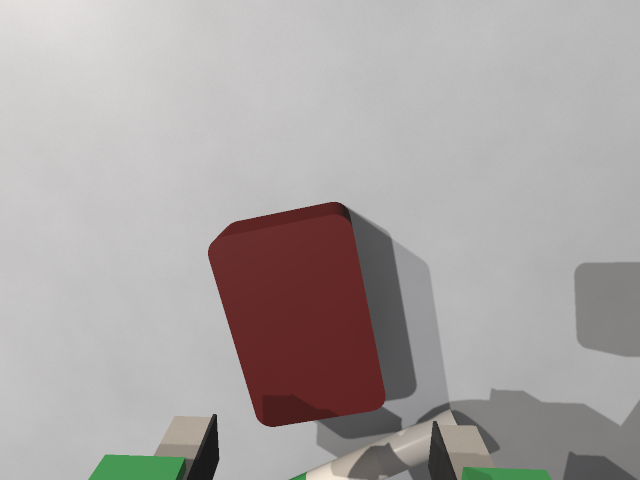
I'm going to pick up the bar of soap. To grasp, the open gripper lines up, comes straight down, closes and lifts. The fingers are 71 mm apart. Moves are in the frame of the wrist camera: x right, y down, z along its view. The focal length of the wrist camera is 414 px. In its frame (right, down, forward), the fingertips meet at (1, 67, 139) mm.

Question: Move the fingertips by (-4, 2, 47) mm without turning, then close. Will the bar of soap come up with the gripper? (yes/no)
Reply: yes
